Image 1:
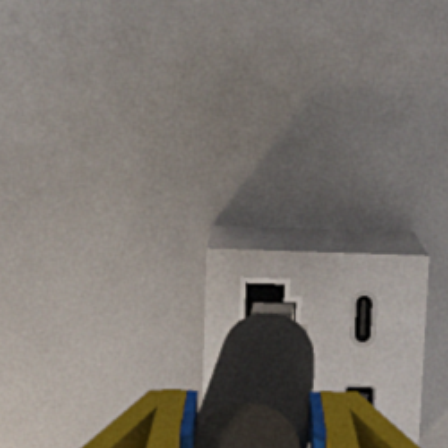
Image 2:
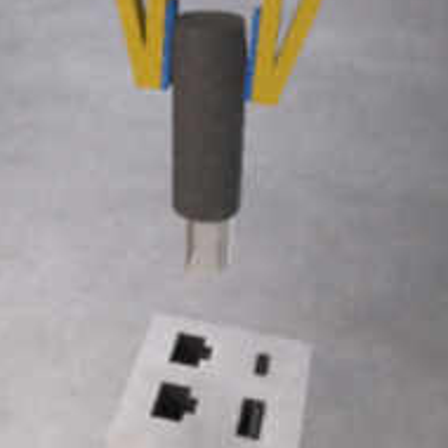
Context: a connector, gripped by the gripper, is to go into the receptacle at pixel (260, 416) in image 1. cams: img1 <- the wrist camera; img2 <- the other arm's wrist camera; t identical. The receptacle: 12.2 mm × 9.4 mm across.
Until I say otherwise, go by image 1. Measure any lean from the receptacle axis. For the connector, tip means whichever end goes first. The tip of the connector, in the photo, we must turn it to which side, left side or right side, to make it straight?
left
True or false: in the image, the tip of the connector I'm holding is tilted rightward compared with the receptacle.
True
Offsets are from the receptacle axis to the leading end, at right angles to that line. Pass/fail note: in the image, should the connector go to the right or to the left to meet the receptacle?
To the left
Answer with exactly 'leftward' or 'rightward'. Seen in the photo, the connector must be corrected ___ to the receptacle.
leftward
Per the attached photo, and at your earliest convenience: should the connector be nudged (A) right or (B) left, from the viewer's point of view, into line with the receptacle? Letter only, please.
B
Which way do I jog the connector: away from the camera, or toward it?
away
